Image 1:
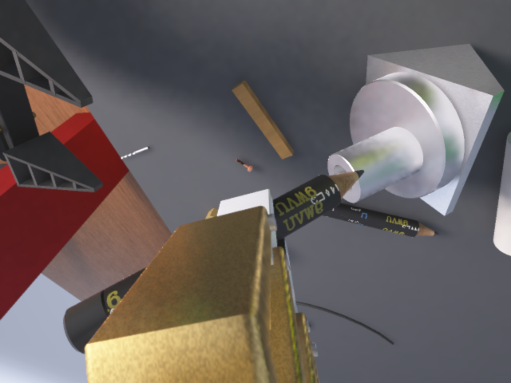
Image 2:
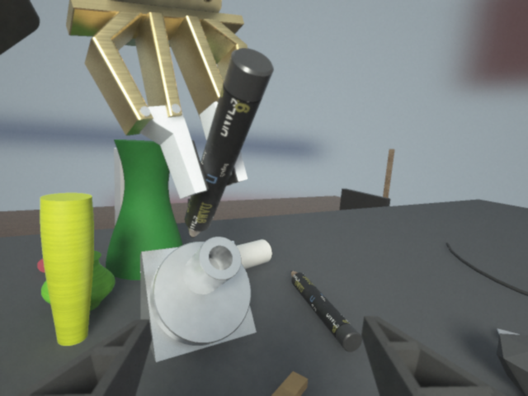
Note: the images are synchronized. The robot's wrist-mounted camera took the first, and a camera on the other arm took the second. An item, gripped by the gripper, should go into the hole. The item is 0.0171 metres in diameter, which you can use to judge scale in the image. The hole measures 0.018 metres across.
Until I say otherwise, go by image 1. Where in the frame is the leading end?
[362, 171]
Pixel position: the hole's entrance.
[342, 178]
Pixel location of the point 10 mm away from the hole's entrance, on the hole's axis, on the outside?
[327, 185]
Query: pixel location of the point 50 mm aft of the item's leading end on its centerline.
[282, 216]
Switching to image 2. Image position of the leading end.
[191, 237]
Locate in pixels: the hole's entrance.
[220, 257]
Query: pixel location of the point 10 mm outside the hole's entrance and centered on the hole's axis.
[225, 252]
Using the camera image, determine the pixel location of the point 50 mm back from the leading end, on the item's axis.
[206, 195]
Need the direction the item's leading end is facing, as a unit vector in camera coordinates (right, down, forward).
[-0.34, 0.59, 0.74]
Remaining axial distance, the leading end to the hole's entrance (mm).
0.3 mm
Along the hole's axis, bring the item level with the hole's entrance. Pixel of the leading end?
[191, 237]
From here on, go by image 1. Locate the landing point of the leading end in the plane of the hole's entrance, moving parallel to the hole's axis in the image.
[363, 171]
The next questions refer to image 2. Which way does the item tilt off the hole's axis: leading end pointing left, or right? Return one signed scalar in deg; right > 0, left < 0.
7
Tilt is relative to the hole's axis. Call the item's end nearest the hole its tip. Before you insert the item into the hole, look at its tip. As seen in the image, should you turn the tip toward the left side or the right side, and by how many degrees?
The left side, 7 degrees
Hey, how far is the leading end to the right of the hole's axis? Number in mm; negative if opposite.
-22.3
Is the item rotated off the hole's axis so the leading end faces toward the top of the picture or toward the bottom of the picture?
Down
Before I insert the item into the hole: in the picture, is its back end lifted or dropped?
Lifted
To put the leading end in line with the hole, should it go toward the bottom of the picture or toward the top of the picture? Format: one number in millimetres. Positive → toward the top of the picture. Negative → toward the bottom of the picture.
-10.9
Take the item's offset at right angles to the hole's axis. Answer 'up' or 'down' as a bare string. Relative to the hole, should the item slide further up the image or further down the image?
down
